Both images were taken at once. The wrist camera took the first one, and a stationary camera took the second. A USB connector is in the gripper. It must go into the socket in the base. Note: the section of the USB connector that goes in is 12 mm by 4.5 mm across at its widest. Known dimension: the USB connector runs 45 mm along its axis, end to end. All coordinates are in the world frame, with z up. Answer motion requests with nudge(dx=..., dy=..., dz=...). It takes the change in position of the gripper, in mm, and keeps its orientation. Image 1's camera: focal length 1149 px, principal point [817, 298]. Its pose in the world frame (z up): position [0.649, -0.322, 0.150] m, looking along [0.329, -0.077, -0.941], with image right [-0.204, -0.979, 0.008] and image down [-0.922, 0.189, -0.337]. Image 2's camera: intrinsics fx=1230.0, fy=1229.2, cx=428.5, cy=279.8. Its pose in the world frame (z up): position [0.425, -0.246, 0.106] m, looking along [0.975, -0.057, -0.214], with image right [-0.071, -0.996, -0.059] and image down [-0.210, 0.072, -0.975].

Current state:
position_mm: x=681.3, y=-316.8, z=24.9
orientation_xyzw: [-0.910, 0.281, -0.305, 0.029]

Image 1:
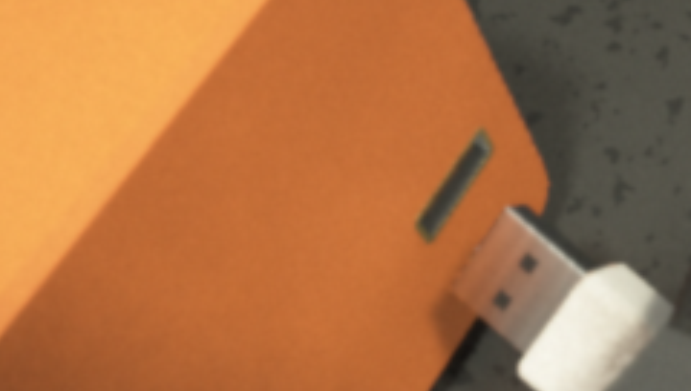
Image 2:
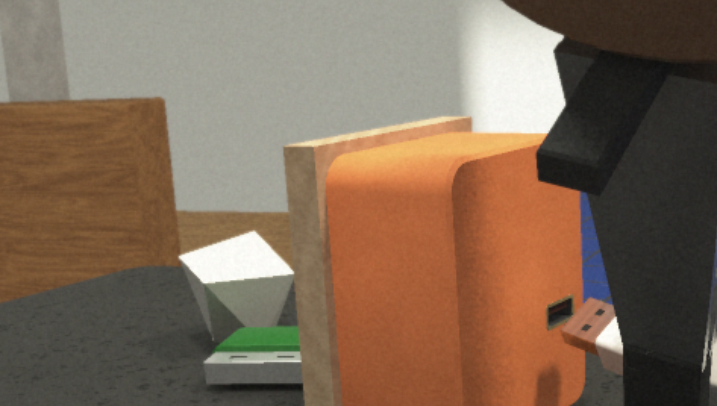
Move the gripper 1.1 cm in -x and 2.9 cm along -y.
nudge(dx=-11.0, dy=-29.0, dz=0.0)
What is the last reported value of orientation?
[-0.910, 0.281, -0.305, 0.029]
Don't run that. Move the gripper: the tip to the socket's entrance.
nudge(dx=7.9, dy=2.6, dz=0.1)
